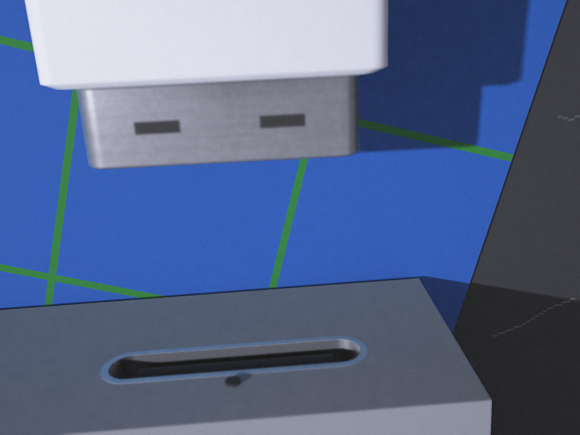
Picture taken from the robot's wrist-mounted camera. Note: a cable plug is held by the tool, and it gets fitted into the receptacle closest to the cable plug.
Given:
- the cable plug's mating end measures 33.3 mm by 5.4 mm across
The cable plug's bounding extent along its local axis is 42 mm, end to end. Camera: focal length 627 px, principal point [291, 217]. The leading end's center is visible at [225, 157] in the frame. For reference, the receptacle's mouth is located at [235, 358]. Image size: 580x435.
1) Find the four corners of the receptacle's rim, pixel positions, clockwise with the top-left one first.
[116, 356], [355, 338], [361, 361], [105, 381]
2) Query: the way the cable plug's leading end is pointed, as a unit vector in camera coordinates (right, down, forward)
[0.05, 0.94, 0.34]
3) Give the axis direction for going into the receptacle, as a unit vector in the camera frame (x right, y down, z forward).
[0.06, 0.95, 0.30]
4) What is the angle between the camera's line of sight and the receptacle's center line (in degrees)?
60.3°
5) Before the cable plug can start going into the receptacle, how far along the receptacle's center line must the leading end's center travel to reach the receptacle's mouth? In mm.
27.5 mm
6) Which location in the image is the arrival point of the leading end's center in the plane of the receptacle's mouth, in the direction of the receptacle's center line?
[244, 354]
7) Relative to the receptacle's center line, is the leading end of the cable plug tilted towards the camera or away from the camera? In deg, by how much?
away, 2.7°
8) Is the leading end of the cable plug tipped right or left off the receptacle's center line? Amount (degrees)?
left, 0.6°
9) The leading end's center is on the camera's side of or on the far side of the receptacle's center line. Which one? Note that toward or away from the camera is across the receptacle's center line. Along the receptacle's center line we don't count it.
far side
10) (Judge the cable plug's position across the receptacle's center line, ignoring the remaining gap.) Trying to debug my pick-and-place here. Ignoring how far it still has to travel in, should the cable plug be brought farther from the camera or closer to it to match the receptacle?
Closer
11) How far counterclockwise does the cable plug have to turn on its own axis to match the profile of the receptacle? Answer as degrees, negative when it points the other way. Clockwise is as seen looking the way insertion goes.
1.0
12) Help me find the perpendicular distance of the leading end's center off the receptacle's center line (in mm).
1.5 mm
